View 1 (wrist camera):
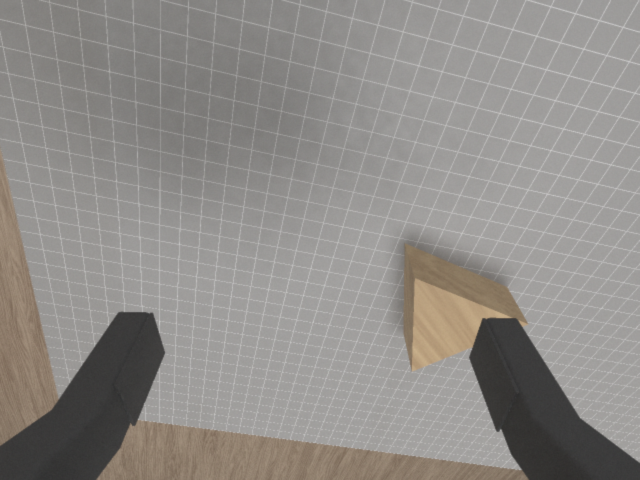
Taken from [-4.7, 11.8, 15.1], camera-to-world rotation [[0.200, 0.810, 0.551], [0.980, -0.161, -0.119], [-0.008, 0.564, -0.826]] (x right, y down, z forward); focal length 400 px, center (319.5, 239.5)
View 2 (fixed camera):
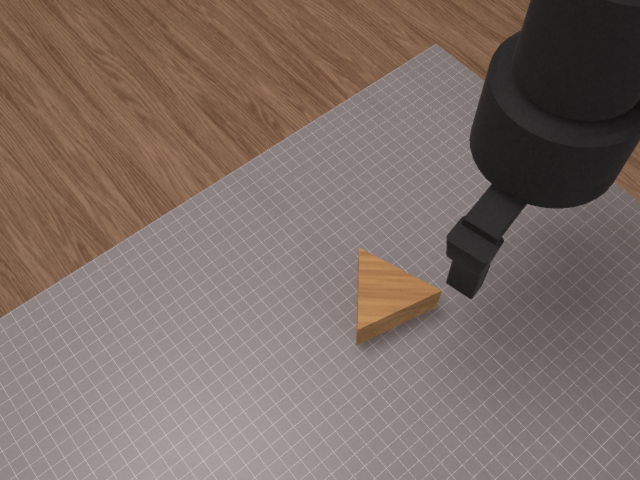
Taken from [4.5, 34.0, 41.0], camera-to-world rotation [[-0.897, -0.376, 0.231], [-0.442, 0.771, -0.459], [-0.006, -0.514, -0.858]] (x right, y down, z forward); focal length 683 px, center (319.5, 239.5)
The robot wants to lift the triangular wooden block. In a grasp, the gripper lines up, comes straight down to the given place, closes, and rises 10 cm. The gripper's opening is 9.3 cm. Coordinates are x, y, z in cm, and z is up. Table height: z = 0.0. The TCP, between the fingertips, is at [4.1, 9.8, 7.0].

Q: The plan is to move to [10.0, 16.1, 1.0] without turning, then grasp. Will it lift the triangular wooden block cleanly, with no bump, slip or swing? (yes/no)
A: yes
